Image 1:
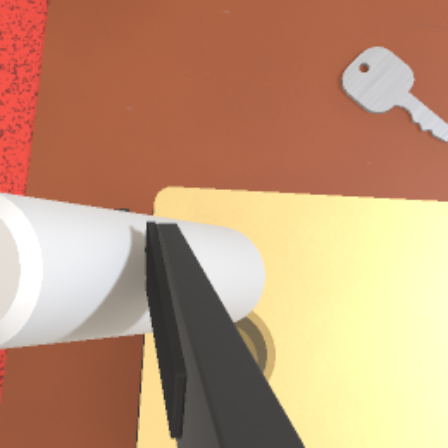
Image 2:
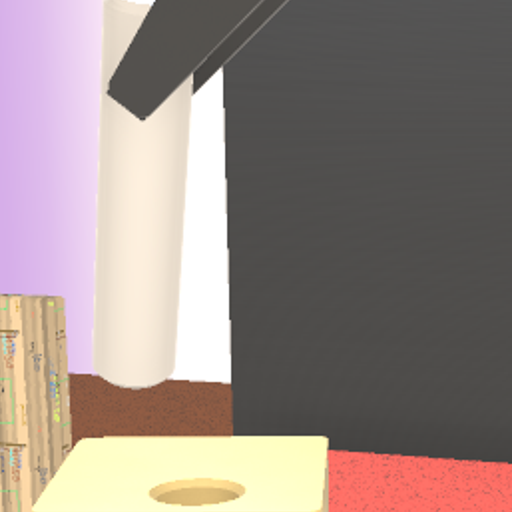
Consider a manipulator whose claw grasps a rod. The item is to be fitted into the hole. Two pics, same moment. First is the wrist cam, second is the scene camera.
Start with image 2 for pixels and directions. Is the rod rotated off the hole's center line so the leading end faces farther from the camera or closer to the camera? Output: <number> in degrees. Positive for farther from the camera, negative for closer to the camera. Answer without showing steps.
20
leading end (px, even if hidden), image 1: (219, 275)
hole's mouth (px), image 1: (221, 353)
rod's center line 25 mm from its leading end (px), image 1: (176, 274)
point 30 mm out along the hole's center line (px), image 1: (223, 347)
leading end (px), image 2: (133, 370)
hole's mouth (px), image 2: (197, 491)
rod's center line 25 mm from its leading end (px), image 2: (137, 284)
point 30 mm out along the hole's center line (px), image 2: (193, 378)
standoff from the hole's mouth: 32.6 mm
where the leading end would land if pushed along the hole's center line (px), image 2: (138, 493)
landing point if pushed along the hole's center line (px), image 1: (217, 290)
